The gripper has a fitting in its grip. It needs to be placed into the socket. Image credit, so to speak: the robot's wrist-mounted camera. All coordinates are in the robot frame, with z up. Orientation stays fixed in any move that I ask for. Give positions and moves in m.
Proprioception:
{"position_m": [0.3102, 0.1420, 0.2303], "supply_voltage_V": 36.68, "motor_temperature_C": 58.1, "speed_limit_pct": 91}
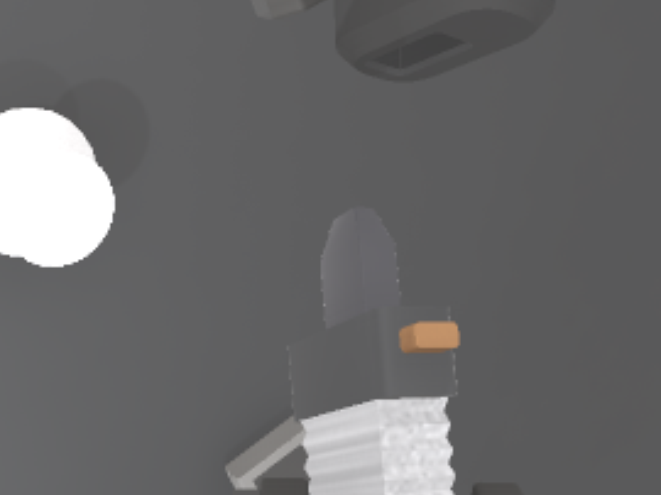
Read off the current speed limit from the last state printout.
91%
